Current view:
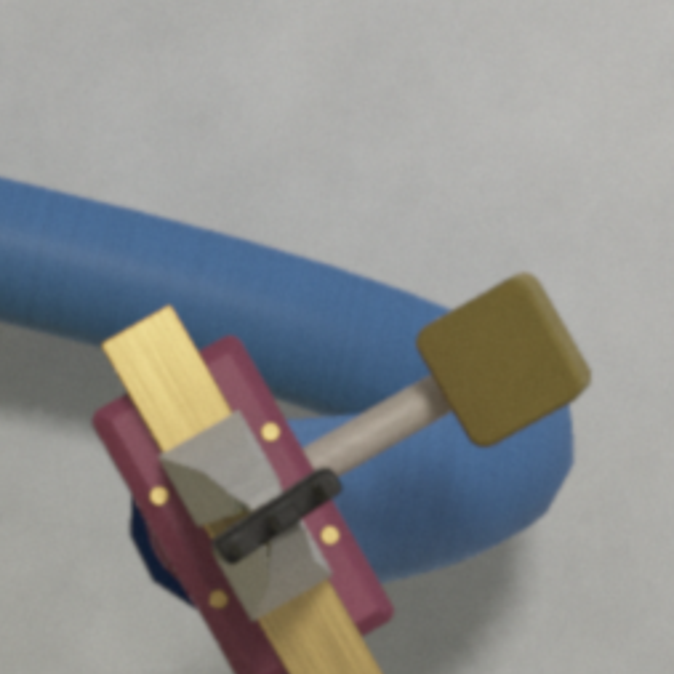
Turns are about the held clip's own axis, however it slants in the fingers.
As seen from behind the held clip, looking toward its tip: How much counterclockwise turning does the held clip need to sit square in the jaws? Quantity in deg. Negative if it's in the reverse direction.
4.1
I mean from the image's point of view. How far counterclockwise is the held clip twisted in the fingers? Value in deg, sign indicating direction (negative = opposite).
4.1
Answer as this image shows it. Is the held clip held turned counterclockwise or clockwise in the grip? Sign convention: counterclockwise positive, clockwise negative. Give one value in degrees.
4.1
